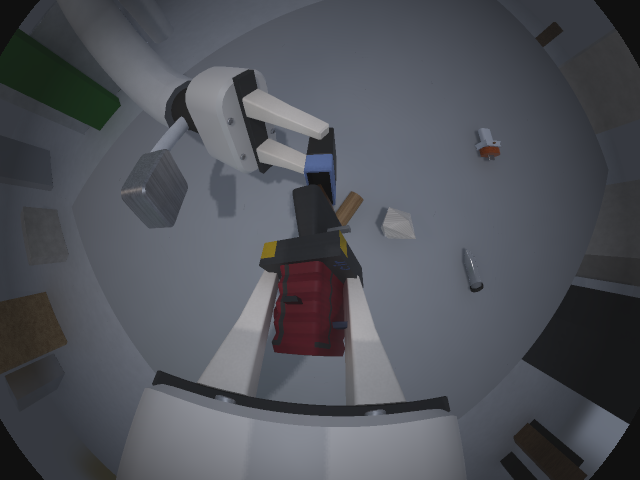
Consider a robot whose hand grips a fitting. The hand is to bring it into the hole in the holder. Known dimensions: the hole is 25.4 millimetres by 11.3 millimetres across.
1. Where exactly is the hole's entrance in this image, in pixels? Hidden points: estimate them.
[320, 189]

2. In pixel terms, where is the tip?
[320, 194]

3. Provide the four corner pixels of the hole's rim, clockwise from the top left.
[306, 172], [329, 171], [333, 204], [313, 204]

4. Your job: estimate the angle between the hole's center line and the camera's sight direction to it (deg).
48.1

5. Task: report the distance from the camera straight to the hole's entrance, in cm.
12.1 cm

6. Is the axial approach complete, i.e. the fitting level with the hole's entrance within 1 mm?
yes

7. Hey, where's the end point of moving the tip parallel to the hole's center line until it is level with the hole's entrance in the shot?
[320, 194]

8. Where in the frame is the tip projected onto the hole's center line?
[320, 190]

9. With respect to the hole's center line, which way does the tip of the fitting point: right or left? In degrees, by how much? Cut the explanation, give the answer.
1.4° left

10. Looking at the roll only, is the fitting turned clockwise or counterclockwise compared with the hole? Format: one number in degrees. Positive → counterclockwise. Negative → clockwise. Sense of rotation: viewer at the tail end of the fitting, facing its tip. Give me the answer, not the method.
15.2

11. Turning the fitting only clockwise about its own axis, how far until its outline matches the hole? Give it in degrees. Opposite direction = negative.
15.2

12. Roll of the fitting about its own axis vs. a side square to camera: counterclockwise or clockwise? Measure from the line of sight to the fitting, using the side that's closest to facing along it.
counterclockwise

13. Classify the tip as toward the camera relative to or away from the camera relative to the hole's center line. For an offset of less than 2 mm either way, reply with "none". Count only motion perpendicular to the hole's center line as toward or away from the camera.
away

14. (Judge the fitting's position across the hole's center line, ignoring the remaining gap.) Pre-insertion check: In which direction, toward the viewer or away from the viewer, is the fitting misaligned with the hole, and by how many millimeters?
Away from the viewer, 4 mm

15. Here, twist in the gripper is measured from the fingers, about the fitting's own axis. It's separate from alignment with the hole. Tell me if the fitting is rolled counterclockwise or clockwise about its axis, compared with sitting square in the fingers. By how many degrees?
25.4° counterclockwise

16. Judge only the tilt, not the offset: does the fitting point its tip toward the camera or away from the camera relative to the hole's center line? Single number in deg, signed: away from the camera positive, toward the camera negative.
0.3
